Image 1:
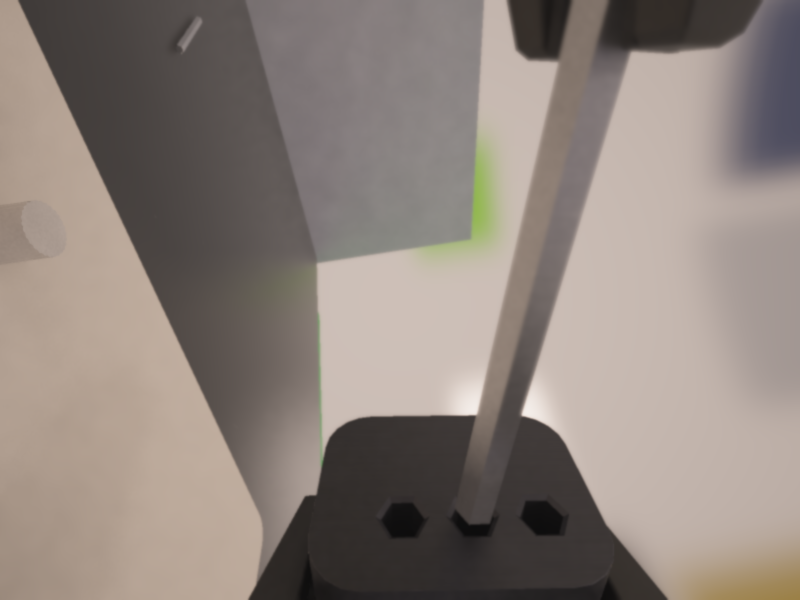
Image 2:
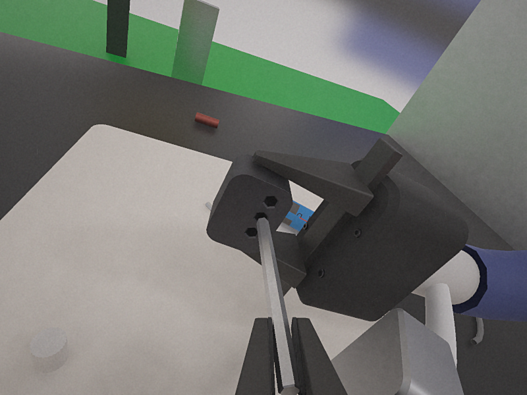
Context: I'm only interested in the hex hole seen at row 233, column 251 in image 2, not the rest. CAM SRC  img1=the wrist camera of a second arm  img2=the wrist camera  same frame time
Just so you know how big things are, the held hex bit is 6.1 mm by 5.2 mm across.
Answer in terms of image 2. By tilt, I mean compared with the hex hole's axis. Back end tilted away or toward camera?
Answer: toward

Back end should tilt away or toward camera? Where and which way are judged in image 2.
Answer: away

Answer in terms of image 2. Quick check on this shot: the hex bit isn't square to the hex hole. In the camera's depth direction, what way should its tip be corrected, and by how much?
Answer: Toward the camera, 4°

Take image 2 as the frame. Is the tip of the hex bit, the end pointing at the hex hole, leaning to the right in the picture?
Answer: No

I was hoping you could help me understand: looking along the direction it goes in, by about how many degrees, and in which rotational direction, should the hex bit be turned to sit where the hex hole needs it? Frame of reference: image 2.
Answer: 5° clockwise

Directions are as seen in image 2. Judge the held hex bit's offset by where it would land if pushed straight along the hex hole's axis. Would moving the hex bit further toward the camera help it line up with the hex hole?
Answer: No

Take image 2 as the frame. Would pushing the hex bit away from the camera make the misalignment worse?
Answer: No

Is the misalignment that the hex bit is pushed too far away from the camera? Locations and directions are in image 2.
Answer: No

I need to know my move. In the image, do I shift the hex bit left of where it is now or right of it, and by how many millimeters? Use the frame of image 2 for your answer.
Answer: Left of it, 5.4 mm

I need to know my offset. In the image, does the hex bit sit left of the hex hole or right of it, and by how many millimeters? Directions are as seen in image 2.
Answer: Right of it, 5.4 mm

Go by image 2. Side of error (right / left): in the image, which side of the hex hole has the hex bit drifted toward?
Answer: Right
